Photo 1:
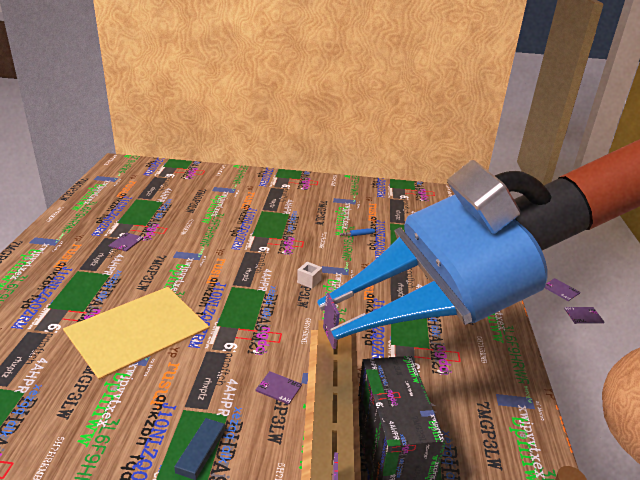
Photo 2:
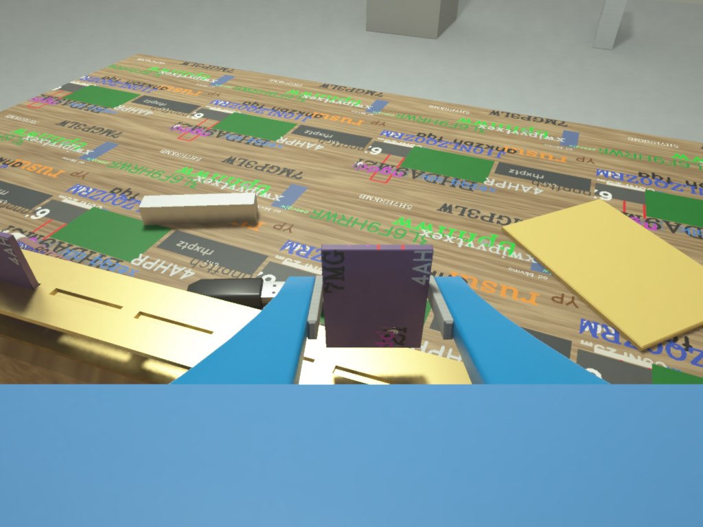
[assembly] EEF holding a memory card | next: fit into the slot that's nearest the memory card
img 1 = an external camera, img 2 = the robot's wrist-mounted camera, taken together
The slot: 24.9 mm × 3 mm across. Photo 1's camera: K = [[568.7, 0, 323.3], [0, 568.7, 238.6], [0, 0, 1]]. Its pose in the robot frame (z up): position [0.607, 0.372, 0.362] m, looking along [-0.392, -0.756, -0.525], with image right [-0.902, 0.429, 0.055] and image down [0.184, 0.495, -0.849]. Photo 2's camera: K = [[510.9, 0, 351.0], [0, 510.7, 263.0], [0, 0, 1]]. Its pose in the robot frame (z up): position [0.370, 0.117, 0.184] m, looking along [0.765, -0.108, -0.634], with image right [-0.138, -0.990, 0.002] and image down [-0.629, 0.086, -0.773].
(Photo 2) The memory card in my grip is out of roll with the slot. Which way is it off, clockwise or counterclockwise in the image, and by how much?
Counterclockwise, by 19°.
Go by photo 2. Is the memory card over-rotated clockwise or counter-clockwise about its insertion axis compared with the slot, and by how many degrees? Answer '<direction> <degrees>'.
counter-clockwise 19
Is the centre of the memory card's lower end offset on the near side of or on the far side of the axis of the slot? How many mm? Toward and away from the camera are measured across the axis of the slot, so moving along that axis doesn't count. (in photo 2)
6 mm to the far side
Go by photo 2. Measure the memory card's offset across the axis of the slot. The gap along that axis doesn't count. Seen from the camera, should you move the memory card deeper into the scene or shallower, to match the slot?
Shallower
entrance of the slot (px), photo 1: (335, 342)
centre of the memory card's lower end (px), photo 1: (329, 338)
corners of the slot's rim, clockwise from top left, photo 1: (333, 331), (337, 331), (337, 354), (333, 354)
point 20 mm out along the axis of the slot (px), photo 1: (337, 321)
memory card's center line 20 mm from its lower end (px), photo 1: (331, 316)
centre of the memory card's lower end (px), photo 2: (373, 345)
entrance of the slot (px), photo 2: (379, 381)
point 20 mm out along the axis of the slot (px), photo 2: (382, 327)
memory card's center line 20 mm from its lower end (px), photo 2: (375, 287)
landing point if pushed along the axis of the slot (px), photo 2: (372, 363)
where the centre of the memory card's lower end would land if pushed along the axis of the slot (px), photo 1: (328, 345)
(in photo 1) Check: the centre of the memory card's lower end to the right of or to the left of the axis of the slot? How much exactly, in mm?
5 mm left
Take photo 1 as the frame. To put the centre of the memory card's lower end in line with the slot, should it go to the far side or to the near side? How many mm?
4 mm to the far side
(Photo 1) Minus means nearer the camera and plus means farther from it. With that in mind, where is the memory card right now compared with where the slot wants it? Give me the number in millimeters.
-4 mm
